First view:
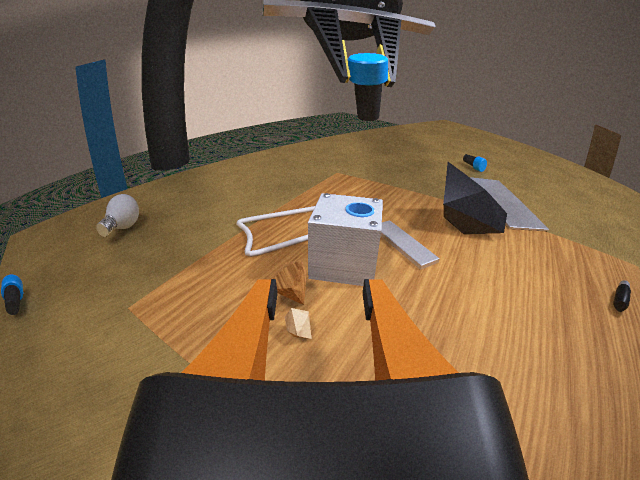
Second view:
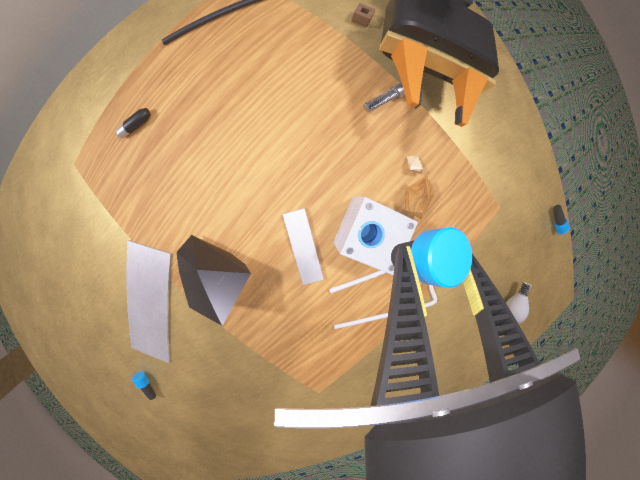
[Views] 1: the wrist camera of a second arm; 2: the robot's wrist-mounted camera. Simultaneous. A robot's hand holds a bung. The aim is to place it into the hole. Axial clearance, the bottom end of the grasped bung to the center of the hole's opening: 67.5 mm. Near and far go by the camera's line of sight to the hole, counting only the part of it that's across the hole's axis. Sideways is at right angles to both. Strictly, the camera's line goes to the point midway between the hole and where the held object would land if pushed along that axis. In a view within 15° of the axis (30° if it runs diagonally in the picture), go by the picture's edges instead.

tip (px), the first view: [368, 116]
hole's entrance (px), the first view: [360, 208]
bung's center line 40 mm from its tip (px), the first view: [367, 58]
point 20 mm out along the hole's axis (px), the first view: [362, 183]
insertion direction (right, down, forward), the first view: [-0.01, 0.84, 0.54]
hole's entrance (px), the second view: [371, 234]
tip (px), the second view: [402, 256]
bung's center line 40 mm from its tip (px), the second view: [452, 257]
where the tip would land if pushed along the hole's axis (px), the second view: [370, 235]
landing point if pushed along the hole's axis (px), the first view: [361, 207]
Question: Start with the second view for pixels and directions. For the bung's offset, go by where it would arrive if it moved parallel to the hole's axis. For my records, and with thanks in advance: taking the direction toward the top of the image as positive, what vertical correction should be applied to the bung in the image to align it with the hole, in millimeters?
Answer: +1.2 mm
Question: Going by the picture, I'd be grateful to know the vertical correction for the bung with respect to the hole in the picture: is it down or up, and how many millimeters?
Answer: Up, 1.2 mm
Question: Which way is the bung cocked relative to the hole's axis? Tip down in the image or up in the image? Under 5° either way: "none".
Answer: down
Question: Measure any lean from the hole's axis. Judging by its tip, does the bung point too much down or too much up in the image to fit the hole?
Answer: down
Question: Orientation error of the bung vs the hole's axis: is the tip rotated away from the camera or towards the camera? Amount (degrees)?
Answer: 0°
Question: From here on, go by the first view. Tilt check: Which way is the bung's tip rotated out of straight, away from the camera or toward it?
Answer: The tip is rotated 15° away from the camera.
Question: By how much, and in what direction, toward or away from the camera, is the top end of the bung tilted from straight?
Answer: 15° toward the camera
